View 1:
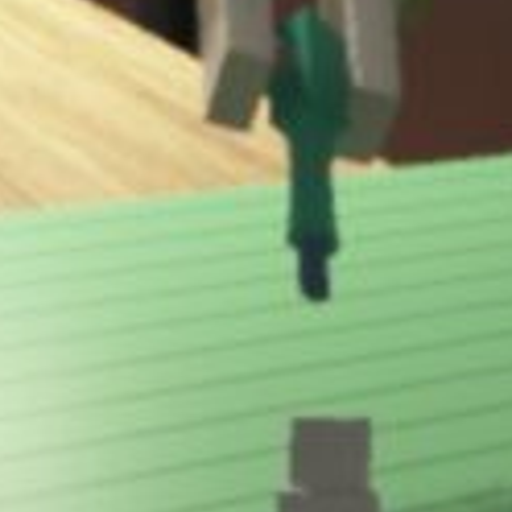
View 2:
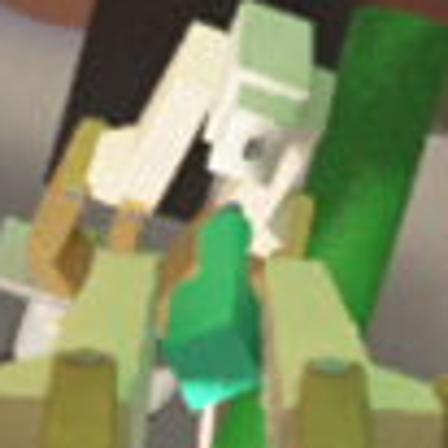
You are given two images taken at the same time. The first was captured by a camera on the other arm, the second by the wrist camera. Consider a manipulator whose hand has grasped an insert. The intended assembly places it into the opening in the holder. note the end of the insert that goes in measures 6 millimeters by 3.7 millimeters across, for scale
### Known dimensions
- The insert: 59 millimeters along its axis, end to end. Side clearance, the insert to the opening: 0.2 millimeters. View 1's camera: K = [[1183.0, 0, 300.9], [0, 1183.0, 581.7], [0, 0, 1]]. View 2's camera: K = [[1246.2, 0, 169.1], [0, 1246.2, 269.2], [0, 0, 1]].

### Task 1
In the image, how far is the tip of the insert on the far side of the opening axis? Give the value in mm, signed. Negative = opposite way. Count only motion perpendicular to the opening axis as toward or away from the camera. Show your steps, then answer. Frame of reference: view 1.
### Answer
View 1: tip at (314, 294), opening at (330, 430)
View 2: tip at (228, 212), opening at (253, 150)
Let g be the gap along the axis, d the offset away from view 1's camera, and s the offset to the right in view 1
s ≈ -3.7 mm
In view 1 it looks 22.5 mm out along the axis: 0.95 g - 0.31 d = 22.5
In view 2 it looks 11.4 mm out along the axis: 0.53 g - 0.82 d + 0.24 s = 11.4
Solving: g = 23.8 mm, d = 0.4 mm
=> 0.4
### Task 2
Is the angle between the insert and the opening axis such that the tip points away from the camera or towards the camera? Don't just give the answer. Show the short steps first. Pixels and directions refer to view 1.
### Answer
Tip at (314, 294)
50 mm back along its center line: (308, 74)
If it were straight, that would be at (325, 27)
The difference has a component of 40.4 px away from the camera
At about 3.5 px/mm, that's 40.4 / 3.5 = 11.5 mm
Its rear end leans asin(11.5 / 50) = 13° that way, so its tip points towards the camera
=> towards
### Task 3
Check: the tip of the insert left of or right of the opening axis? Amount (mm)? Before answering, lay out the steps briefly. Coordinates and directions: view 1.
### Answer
Tip at (314, 294), opening at (330, 430)
Gap along the axis ≈ 23.9 mm
Pushed straight in, it lands at (308, 430)
Its miss has a component of 22.5 px left
Scale that way ≈ 6.12 px/mm
Offset = 22.5 / 6.12 = 3.7 mm
=> 3.7 mm left
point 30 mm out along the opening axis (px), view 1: (337, 259)
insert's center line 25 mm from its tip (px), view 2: (222, 267)
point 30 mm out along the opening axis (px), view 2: (245, 240)
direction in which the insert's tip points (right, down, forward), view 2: [0.08, -0.40, 0.91]
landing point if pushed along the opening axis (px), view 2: (236, 143)
